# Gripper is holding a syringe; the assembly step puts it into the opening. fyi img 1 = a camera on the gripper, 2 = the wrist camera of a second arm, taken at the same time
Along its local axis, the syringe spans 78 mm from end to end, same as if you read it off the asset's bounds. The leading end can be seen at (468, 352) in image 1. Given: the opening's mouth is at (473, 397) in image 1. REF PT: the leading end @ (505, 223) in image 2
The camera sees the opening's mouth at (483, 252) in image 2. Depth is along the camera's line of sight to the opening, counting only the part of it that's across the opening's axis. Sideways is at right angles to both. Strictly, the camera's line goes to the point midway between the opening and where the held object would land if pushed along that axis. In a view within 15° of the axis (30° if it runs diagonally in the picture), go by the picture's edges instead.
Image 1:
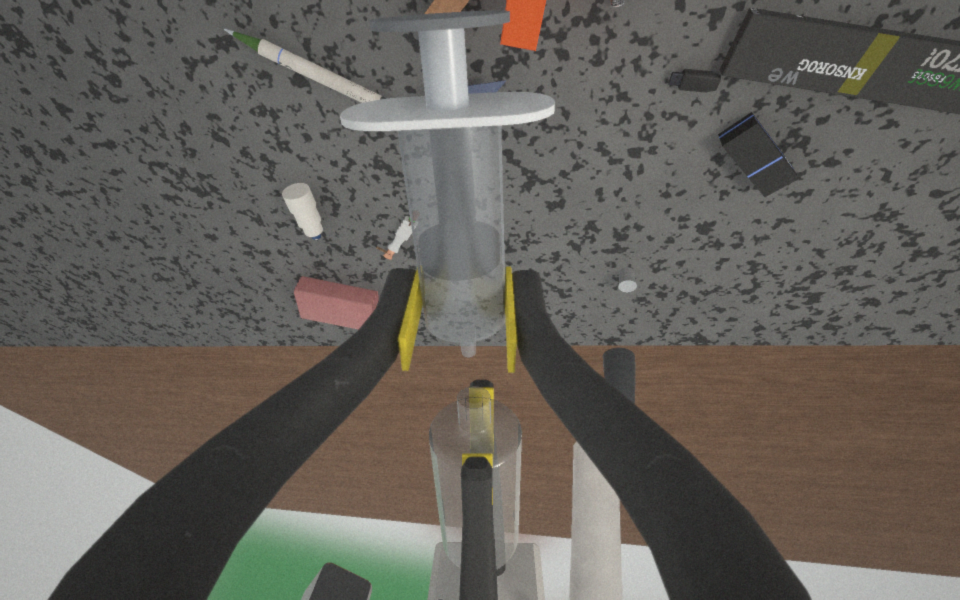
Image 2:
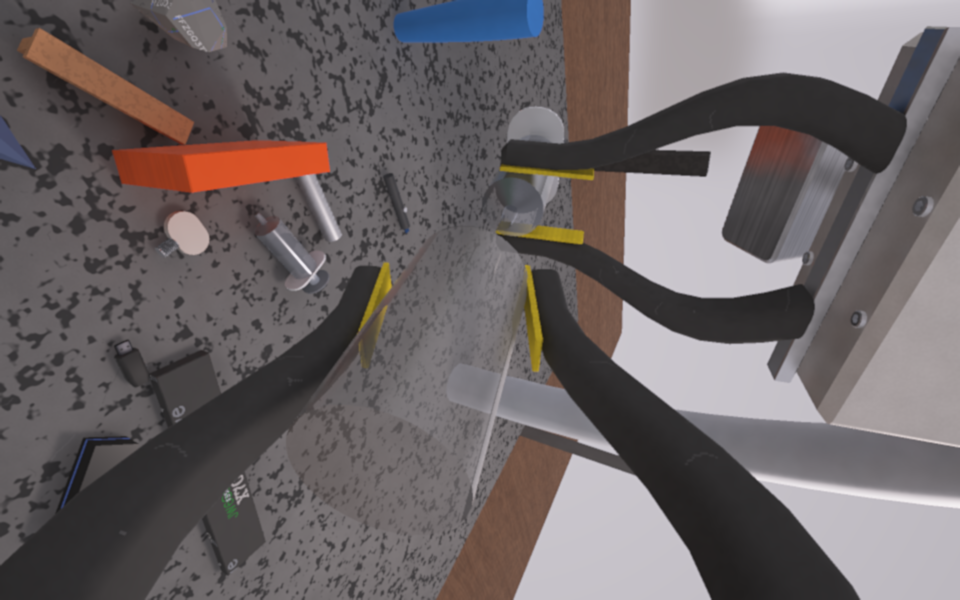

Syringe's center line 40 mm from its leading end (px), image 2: (525, 178)
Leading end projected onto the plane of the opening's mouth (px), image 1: (471, 403)

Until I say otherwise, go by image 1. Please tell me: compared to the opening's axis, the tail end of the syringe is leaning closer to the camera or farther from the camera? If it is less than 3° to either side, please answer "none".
none

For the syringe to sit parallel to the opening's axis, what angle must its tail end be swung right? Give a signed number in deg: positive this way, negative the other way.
+1
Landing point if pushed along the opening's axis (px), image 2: (493, 251)
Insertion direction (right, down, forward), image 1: [0.03, 0.84, 0.55]

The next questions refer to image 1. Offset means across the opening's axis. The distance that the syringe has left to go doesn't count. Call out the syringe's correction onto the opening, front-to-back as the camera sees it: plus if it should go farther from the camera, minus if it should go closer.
+2.8 mm

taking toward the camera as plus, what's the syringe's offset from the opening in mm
+2.8 mm
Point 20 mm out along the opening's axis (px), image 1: (471, 344)
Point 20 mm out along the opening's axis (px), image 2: (496, 223)
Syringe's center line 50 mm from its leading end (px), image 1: (453, 170)
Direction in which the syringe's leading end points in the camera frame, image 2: [-0.23, 0.56, -0.80]

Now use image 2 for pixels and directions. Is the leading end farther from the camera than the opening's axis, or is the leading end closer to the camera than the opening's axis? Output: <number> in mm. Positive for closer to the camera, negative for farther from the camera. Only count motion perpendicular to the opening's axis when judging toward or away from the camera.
+1.5
